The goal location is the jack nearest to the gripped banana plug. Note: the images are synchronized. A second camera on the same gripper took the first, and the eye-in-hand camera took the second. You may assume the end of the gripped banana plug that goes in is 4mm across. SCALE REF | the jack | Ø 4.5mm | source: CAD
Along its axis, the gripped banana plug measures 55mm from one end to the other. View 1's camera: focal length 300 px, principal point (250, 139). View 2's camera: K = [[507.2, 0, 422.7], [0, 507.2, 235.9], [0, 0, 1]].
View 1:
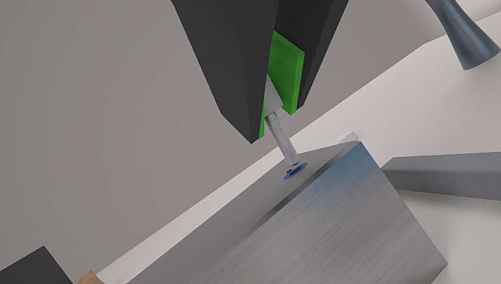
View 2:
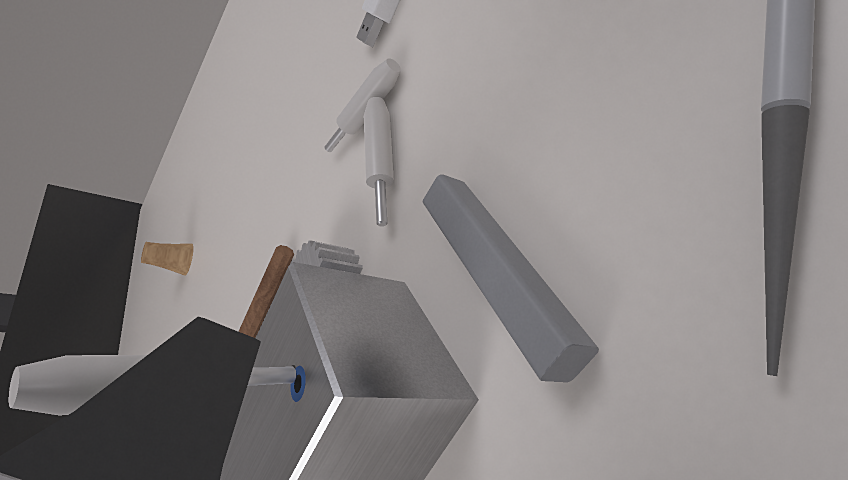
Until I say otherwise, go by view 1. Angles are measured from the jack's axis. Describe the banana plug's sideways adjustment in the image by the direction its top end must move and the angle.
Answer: Left, 7.3°
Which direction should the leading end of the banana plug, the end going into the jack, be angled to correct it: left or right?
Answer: right
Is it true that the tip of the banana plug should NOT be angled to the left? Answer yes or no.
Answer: yes
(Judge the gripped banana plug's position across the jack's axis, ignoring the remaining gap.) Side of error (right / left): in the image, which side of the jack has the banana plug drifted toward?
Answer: Right
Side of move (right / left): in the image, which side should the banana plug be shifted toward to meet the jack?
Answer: Left
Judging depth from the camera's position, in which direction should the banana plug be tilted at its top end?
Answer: Away from the camera's position
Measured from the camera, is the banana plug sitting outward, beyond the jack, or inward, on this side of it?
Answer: Outward
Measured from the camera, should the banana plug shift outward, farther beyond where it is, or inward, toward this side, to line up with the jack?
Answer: Inward
